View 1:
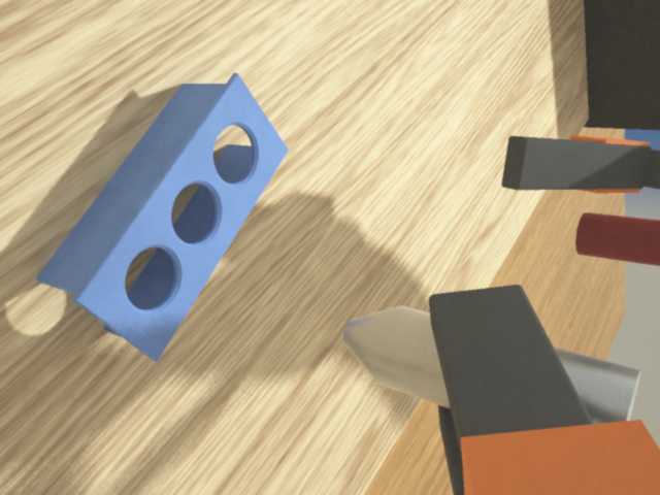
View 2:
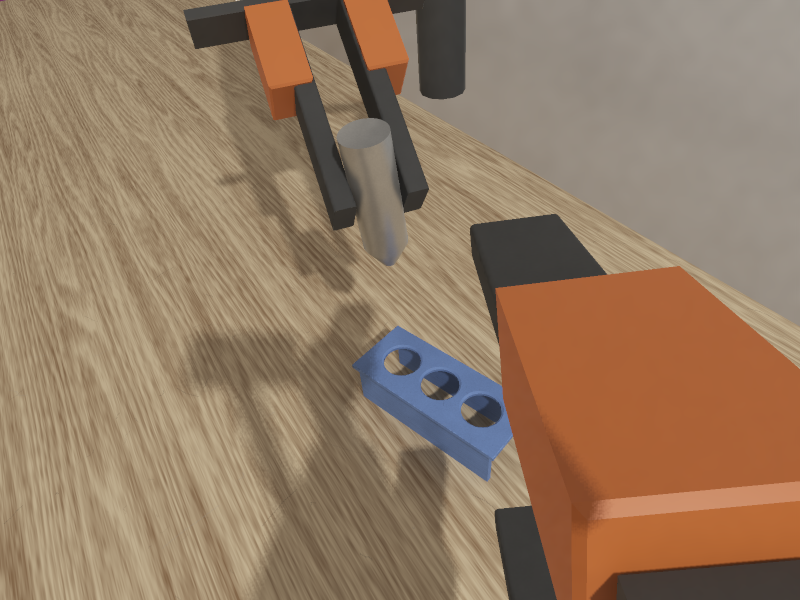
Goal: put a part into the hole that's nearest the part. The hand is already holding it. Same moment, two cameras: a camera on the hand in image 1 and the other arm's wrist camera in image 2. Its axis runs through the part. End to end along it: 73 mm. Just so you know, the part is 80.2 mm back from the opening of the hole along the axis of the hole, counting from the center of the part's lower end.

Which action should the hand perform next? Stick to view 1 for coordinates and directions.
Tilt the part's rear end 6 degrees toward the viewer, pivoting on its tip. Move the part 0.0040 m toward the viewer. Then push it straight in.
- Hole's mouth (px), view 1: (154, 279)
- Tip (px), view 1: (349, 332)
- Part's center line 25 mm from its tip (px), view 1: (432, 357)
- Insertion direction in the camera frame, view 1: [-0.81, -0.15, 0.57]
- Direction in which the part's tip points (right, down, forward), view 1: [-0.86, -0.21, 0.48]
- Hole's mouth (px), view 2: (402, 359)
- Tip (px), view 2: (389, 260)
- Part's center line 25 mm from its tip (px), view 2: (381, 223)
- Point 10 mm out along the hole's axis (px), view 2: (401, 348)
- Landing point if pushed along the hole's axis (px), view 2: (399, 364)
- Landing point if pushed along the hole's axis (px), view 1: (162, 282)

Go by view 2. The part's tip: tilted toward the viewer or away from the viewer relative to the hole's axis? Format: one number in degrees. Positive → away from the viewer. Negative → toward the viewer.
5

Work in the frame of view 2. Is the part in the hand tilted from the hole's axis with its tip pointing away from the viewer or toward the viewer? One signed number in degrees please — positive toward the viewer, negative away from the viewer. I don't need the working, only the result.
-5

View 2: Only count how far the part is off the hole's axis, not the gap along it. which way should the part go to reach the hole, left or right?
right
